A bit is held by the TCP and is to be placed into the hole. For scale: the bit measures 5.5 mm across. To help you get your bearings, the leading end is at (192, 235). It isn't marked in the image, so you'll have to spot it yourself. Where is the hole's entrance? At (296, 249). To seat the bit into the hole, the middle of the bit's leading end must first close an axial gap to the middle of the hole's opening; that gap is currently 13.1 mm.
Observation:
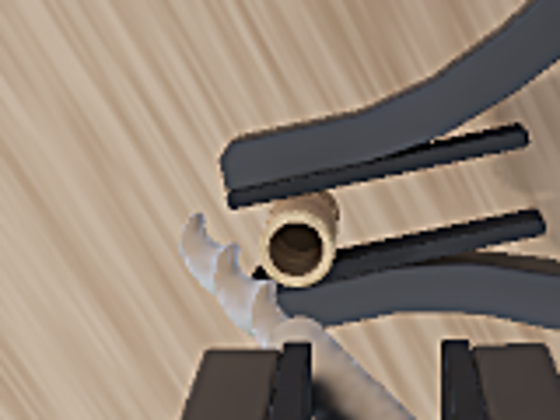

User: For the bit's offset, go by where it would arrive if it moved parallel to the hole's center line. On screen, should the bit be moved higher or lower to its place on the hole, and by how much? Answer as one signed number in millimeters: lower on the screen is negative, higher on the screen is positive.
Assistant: -3.6 mm
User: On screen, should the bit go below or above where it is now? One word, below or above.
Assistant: below
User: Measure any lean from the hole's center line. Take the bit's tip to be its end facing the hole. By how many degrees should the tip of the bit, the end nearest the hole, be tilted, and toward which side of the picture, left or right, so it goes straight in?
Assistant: 19° to the right
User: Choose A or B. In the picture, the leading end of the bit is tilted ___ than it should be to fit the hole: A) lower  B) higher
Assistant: B
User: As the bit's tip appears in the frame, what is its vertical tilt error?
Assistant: Tip tilted up
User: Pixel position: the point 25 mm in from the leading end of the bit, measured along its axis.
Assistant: (252, 300)
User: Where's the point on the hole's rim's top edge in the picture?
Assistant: (295, 221)
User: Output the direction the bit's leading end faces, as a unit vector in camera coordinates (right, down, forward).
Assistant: [-0.34, -0.33, 0.88]
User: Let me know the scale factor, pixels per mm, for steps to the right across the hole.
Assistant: 8.6
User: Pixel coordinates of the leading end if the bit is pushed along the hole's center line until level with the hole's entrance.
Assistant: (204, 218)
